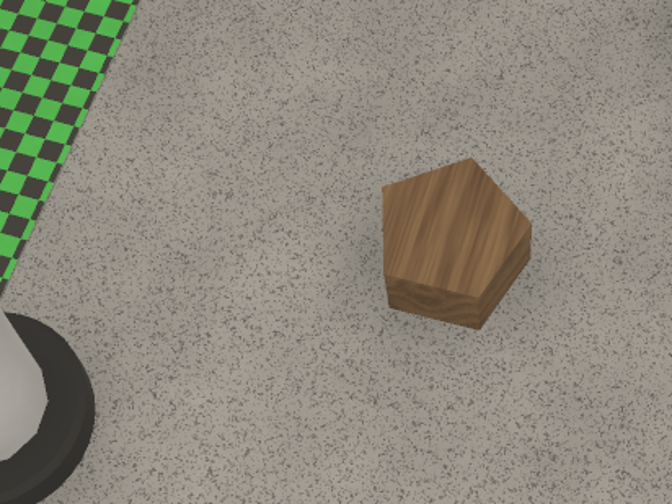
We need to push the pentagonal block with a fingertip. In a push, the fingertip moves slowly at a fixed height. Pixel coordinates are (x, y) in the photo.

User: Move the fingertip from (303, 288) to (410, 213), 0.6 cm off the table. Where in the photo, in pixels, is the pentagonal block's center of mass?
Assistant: (450, 245)

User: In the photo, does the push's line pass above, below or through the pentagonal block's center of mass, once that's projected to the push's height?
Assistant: Above it

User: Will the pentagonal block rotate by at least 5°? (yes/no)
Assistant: yes
